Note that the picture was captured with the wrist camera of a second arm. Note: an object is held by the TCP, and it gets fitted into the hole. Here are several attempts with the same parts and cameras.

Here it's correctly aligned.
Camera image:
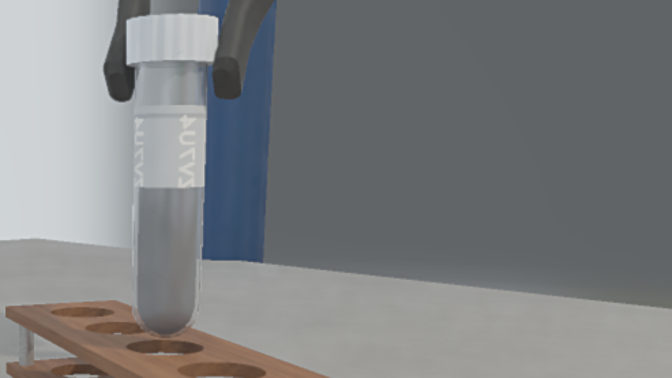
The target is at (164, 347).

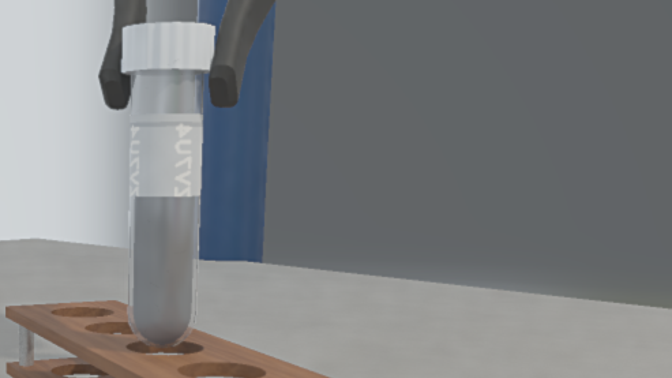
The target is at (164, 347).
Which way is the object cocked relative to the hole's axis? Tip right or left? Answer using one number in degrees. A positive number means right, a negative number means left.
0
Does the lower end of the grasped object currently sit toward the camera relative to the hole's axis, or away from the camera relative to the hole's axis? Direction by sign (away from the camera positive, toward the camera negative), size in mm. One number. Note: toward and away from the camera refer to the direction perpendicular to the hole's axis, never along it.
-2.6
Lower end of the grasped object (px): (161, 346)
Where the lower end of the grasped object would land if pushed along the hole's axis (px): (161, 349)

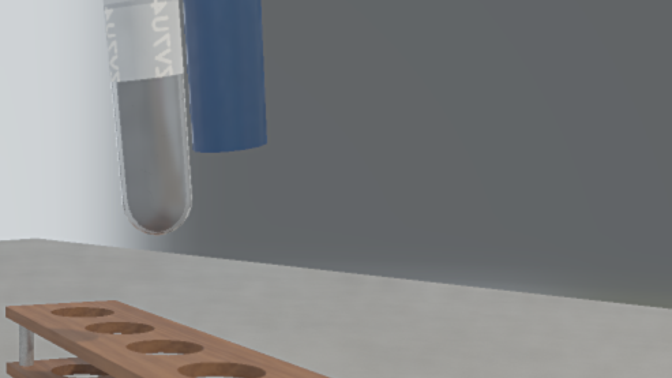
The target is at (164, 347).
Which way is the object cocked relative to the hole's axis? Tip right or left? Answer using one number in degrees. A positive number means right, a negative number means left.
6
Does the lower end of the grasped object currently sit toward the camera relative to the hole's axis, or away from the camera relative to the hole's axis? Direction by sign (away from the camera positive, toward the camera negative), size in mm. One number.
1.0
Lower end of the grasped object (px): (159, 233)
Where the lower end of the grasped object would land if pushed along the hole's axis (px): (157, 346)

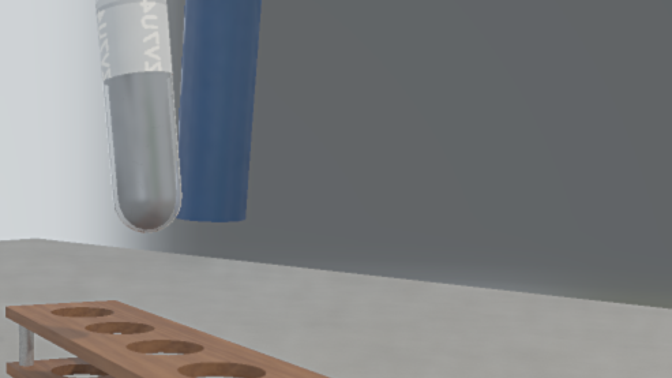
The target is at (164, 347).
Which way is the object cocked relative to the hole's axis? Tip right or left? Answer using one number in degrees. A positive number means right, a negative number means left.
6
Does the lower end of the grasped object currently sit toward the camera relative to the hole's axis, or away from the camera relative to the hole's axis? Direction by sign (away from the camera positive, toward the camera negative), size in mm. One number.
1.9
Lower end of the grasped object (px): (150, 232)
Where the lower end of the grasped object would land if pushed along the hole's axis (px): (148, 345)

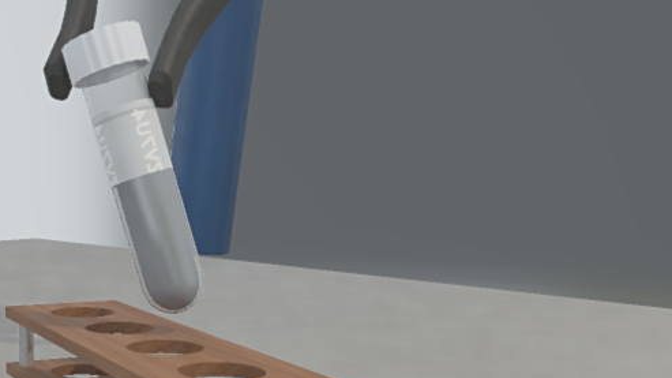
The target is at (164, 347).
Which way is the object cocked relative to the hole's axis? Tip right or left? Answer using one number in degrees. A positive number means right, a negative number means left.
18
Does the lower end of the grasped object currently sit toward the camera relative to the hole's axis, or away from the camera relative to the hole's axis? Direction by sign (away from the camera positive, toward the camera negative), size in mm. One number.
20.3
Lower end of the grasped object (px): (181, 311)
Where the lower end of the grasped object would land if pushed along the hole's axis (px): (180, 333)

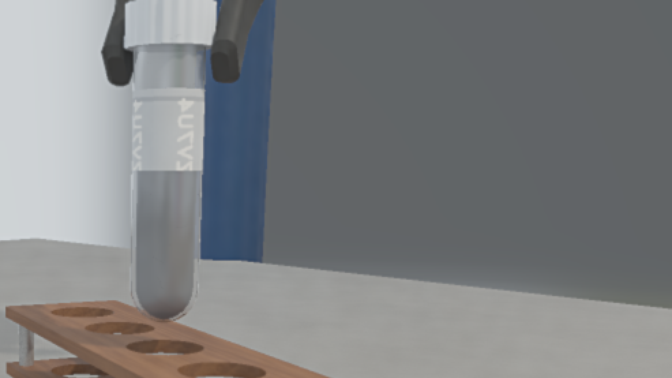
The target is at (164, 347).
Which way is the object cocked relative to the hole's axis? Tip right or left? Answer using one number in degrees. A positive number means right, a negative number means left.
0
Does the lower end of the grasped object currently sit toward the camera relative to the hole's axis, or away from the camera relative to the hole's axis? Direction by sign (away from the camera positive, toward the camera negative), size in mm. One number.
1.2
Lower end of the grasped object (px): (163, 321)
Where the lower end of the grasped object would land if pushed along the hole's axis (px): (162, 346)

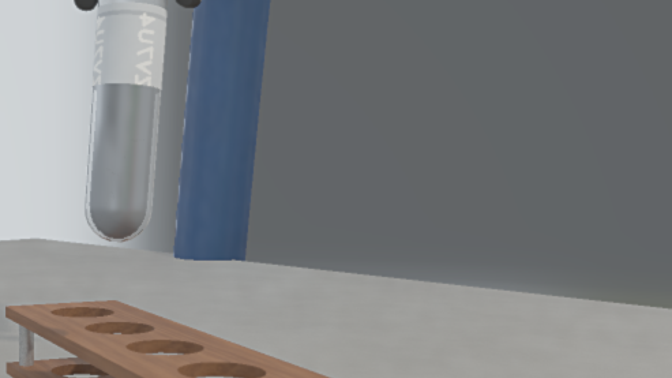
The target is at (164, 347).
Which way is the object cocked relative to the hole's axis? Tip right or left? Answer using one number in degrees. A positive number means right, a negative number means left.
-3
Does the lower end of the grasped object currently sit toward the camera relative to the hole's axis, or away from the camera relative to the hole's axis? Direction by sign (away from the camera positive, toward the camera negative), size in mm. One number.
4.0
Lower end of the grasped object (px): (115, 241)
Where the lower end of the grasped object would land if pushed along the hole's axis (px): (114, 343)

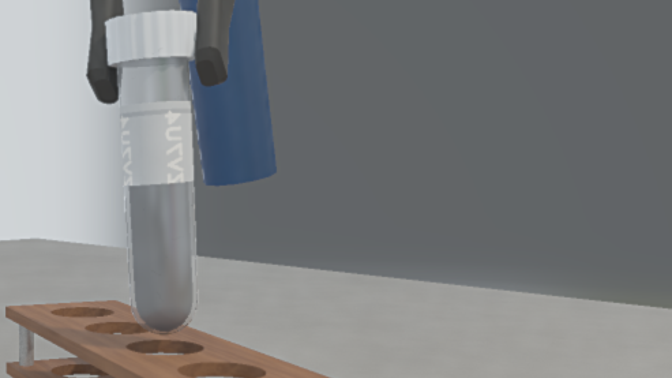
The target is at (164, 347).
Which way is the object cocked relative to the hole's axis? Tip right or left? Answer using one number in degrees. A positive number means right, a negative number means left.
4
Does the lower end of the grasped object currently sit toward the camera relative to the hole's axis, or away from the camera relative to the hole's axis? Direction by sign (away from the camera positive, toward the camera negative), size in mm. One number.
0.4
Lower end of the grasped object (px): (165, 333)
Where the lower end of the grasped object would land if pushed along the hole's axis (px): (165, 346)
